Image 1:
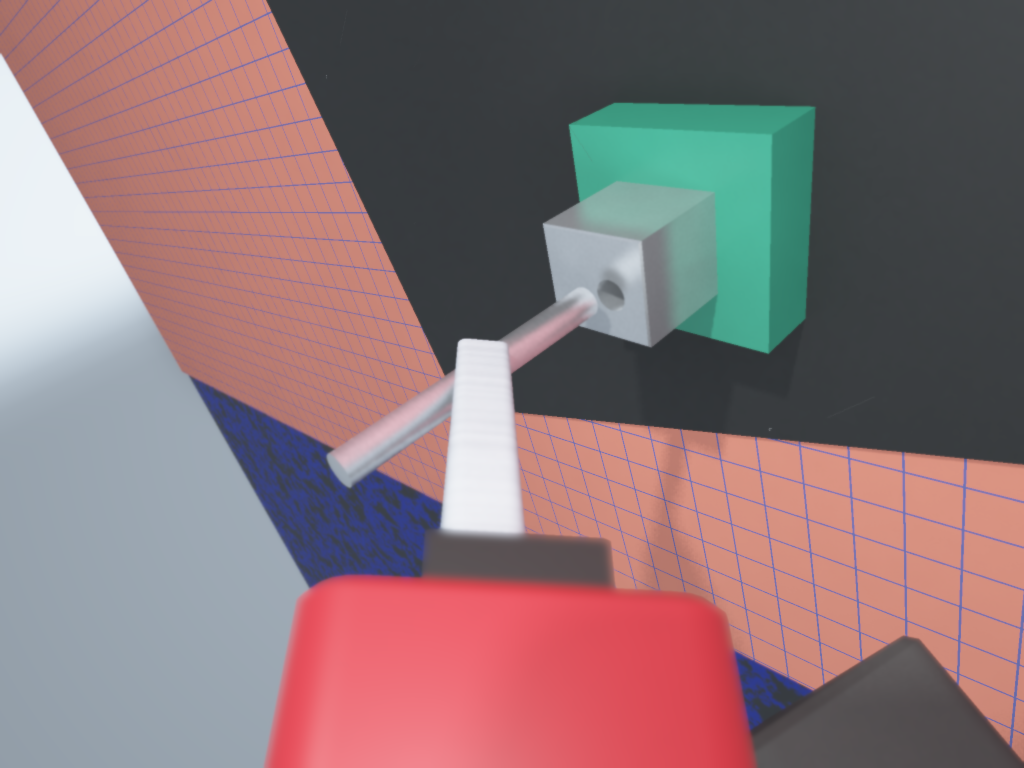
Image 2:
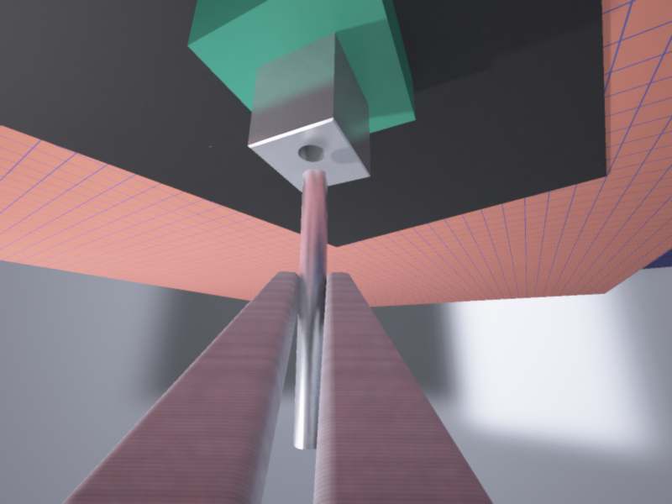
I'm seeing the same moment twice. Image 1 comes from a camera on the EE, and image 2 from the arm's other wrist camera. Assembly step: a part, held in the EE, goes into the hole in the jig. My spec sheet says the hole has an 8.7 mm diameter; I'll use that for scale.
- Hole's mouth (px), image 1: (610, 295)
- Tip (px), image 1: (585, 301)
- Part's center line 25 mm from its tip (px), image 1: (515, 349)
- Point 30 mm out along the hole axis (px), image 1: (529, 353)
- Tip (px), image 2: (315, 175)
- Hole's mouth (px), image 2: (311, 153)
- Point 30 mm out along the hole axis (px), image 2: (307, 244)
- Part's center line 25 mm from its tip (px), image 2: (313, 251)
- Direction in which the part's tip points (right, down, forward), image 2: [0.00, -0.96, 0.28]
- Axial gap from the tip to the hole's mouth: 5.8 mm
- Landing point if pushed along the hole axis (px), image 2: (315, 160)
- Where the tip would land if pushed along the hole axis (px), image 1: (599, 291)
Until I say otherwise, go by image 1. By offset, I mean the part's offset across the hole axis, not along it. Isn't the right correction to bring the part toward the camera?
Yes
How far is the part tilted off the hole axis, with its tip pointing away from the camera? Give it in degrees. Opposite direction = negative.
-1
